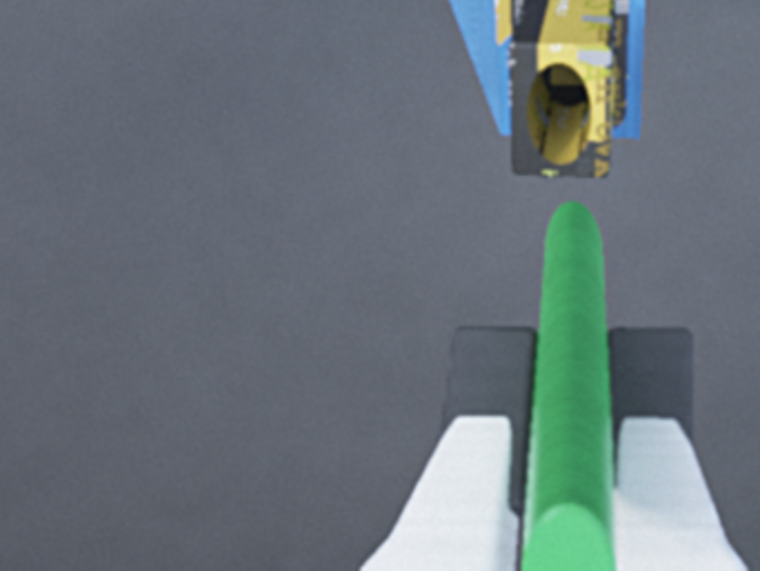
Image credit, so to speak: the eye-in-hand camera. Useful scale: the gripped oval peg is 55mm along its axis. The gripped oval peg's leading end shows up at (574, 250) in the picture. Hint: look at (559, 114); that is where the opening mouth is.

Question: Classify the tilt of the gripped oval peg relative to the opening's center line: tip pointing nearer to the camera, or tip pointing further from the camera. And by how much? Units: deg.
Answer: further, 11 degrees
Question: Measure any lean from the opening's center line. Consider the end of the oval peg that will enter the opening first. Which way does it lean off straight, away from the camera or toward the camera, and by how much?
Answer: Away from the camera, 11°
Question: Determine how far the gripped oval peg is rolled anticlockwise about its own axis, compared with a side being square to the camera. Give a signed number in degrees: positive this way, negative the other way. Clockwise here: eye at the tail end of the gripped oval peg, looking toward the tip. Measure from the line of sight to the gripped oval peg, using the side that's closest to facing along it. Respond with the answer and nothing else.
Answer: 3
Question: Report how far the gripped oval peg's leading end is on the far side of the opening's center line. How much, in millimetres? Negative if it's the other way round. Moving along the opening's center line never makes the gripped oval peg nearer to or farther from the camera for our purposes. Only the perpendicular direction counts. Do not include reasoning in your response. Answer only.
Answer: 13.3
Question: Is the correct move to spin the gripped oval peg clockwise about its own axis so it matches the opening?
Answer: yes
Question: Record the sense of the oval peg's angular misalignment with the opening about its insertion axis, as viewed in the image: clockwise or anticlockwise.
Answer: anticlockwise
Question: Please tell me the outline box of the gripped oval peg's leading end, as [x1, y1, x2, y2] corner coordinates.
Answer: [545, 200, 602, 299]
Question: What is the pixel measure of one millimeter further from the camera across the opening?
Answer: 6.2
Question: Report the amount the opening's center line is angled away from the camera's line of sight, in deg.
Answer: 31 degrees
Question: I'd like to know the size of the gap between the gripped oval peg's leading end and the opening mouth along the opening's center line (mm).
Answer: 12.2 mm
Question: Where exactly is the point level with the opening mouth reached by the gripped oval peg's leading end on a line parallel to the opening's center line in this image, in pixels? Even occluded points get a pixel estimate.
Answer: (580, 197)
